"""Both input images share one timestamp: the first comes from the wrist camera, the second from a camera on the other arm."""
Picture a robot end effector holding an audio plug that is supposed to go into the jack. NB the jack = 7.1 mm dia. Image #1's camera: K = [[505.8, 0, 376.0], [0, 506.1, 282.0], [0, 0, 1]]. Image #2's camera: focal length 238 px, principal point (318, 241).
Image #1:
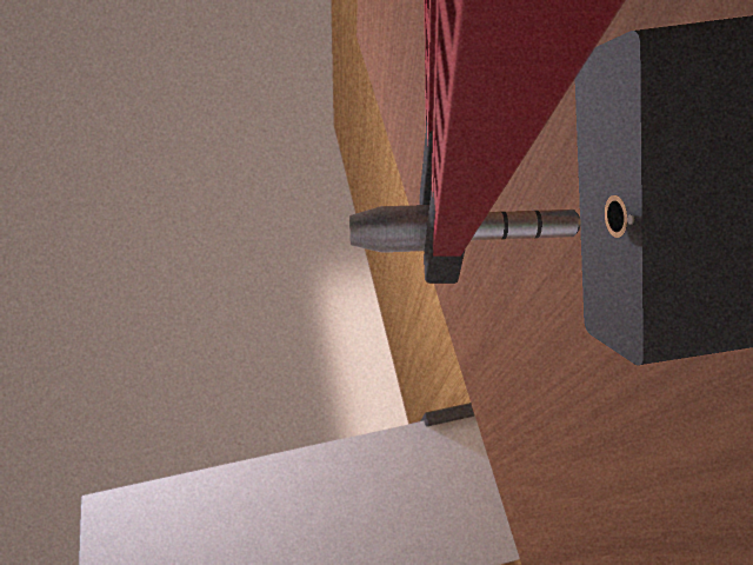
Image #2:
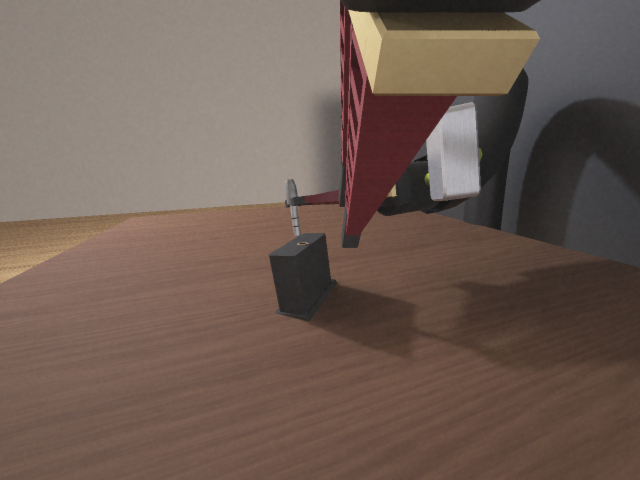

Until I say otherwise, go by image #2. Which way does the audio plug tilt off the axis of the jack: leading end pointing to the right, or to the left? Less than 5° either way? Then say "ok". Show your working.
Leading end at (297, 236)
50 mm back along its center line: (289, 181)
If it were straight, that would be at (289, 181)
The difference has a component of 0.7 px to the right
At about 1.13 px/mm, that's 0.7 / 1.13 = 0.6 mm
Its tail end leans asin(0.6 / 50) = 1° that way, so its leading end points to the left
=> ok
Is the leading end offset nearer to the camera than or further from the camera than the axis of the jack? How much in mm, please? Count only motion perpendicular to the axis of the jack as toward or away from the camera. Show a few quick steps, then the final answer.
Image #2: leading end at (297, 236), jack at (302, 243)
Image #1: leading end at (576, 223), jack at (615, 216)
Let g be the gap along the axis, d the offset away from image #2's camera, and s the offset to the right in image #2
s ≈ -3.1 mm
In image #2 it looks 7.4 mm out along the axis: 0.96 g + 0.27 d = 7.4
In image #1 it looks 0.2 mm across the axis (down is positive): -0.94 d - 0.35 s = 0.2
Solving: g = 7.4 mm, d = 0.9 mm
=> 0.9 mm further
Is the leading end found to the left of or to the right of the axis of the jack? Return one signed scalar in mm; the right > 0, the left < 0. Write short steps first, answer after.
Leading end at (297, 236), jack at (302, 243)
Gap along the axis ≈ 7.5 mm
Pushed straight in, it lands at (298, 243)
Its miss has a component of 3.3 px to the left
Scale that way ≈ 1.07 px/mm
Offset = 3.3 / 1.07 = 3.1 mm
=> -3.1
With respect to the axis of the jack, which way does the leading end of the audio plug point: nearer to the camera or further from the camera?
Nearer
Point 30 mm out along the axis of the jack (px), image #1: (483, 235)
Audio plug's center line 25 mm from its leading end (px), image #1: (467, 226)
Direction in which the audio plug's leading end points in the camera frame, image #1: [1.00, -0.04, 0.02]
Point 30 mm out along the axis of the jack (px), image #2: (297, 211)
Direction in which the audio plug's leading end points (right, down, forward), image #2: [0.13, 0.98, 0.17]
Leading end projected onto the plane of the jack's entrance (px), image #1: (608, 218)
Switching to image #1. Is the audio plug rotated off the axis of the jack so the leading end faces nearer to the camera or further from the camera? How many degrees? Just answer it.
2° nearer
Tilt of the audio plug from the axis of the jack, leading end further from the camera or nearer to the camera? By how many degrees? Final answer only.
2° nearer
